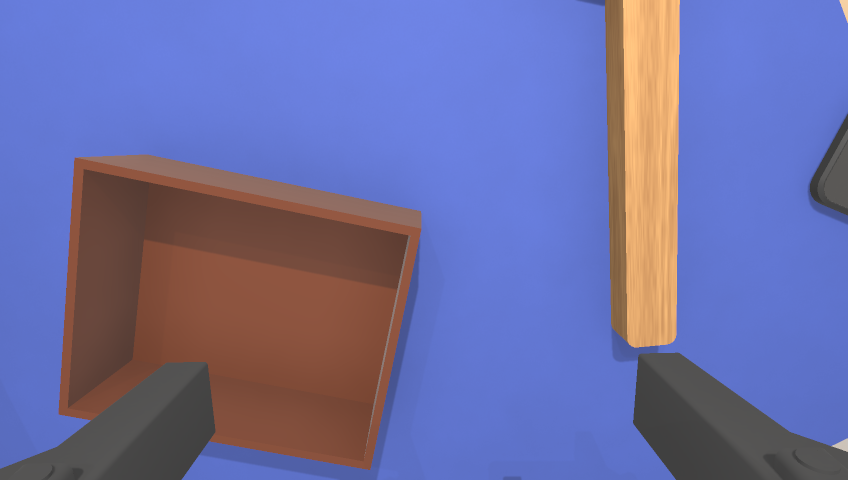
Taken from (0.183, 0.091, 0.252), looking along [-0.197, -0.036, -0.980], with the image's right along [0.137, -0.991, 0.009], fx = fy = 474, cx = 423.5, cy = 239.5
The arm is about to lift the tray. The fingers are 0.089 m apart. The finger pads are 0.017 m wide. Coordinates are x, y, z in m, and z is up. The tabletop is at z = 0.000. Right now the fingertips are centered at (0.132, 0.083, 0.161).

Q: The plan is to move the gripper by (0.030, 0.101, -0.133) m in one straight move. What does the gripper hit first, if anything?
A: The tray
